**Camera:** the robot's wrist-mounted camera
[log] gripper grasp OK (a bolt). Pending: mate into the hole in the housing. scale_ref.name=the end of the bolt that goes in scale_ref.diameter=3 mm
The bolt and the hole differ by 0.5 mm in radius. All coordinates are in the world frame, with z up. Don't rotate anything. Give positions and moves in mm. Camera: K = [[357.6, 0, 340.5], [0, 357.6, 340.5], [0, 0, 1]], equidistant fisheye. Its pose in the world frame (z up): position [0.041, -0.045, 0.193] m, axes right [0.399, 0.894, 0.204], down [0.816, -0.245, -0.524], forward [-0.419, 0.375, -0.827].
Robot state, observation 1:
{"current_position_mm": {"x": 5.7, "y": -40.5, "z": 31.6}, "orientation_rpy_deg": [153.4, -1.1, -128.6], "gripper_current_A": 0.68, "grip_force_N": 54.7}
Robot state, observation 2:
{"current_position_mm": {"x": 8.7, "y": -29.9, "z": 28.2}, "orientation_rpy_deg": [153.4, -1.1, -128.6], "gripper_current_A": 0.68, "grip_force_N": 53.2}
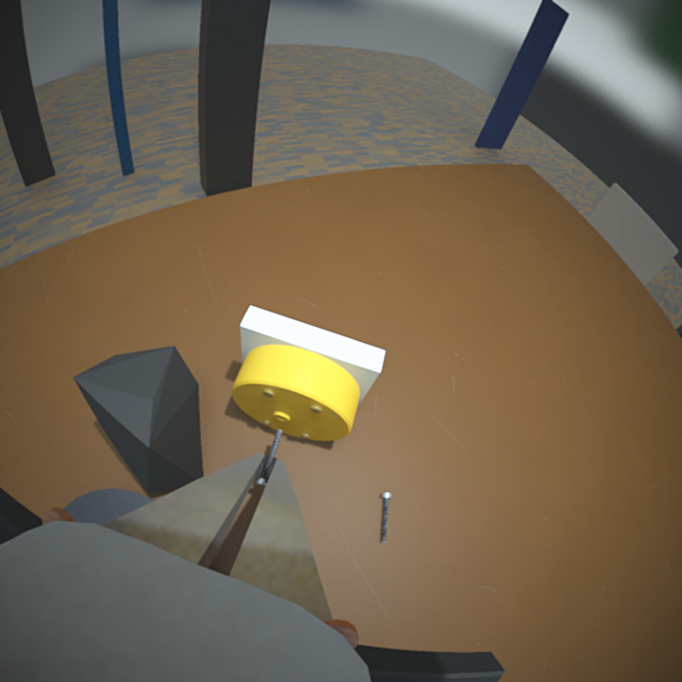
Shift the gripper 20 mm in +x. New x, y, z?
{"x": 28.7, "y": -29.9, "z": 28.2}
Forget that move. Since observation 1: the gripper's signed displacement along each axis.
{"x": 3.0, "y": 10.6, "z": -3.4}
